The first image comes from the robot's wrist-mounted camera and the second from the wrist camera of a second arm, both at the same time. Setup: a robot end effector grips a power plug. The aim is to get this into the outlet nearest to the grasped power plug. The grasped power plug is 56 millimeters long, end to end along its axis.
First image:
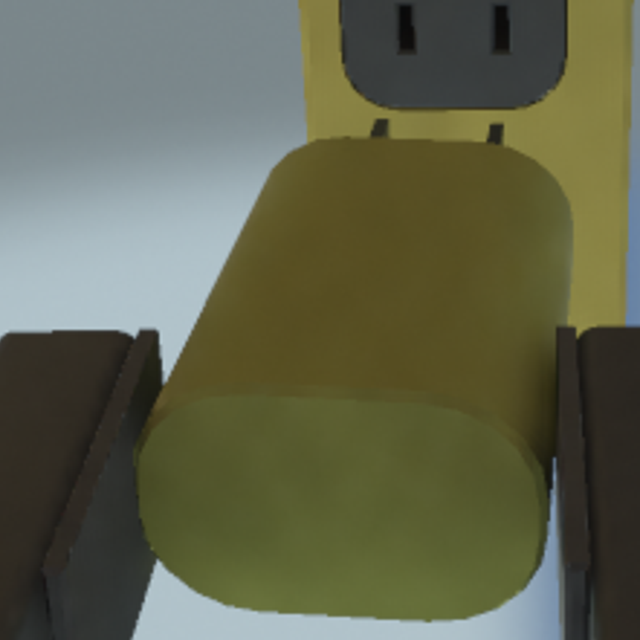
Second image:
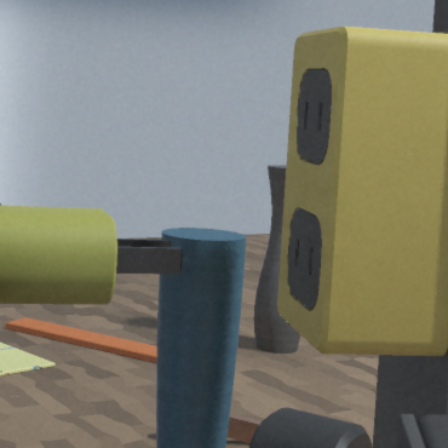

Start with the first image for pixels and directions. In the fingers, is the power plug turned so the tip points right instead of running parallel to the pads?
Yes
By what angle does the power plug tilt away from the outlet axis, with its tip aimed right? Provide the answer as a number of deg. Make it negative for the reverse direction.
5
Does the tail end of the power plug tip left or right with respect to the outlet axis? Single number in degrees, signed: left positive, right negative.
5
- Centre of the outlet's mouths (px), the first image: [453, 28]
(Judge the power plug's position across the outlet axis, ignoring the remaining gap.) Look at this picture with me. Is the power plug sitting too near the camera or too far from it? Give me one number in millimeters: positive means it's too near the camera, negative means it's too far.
+0.8 mm
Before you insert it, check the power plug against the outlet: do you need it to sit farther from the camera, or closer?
Farther
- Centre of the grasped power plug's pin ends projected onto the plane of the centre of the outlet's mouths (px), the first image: [453, 23]
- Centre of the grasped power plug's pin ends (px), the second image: [175, 256]
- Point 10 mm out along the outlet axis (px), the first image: [450, 61]
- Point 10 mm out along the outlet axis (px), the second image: [265, 256]
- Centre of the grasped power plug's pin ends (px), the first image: [440, 144]
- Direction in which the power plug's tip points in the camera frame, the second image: [0.97, 0.05, 0.26]
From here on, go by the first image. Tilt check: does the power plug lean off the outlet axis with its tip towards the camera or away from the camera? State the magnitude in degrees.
Towards, 1°
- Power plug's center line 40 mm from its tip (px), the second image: [14, 253]
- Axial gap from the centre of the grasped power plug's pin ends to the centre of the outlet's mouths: 33.3 mm
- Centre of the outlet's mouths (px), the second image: [303, 257]
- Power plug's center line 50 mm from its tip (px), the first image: [352, 456]
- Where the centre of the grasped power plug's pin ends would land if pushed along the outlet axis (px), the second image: [303, 260]
